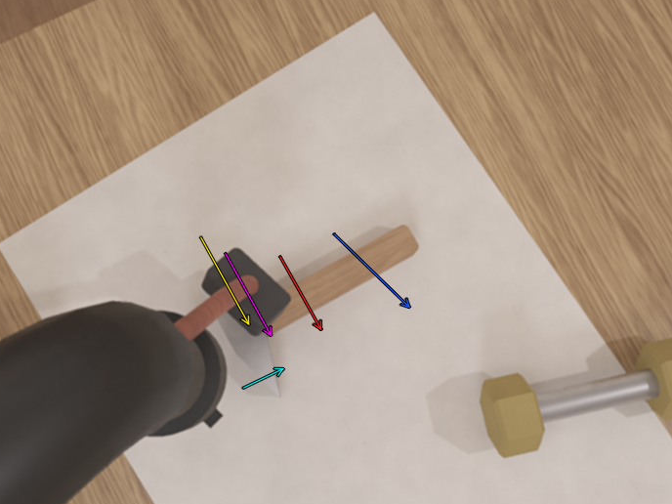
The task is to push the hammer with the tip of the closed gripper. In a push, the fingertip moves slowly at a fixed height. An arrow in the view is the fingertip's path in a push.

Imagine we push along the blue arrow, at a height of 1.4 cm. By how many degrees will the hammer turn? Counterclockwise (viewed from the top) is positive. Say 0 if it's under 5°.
-28
